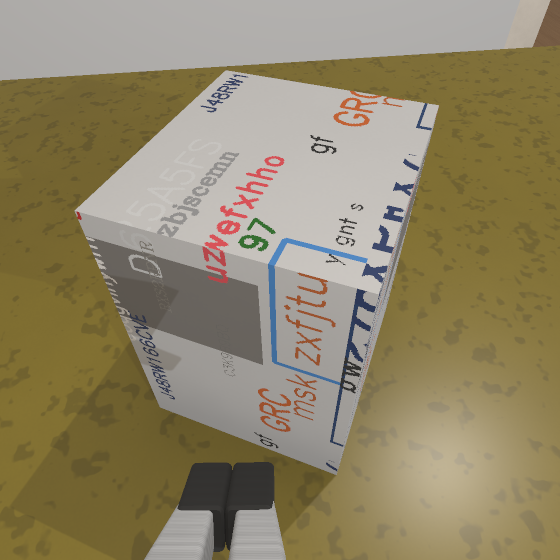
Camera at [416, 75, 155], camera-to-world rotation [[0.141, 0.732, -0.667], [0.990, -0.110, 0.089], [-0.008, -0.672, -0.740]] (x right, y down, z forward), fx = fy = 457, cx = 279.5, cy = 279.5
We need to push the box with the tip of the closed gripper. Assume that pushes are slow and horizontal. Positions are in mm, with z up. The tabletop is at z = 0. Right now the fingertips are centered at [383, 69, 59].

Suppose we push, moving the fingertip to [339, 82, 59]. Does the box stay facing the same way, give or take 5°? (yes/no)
yes
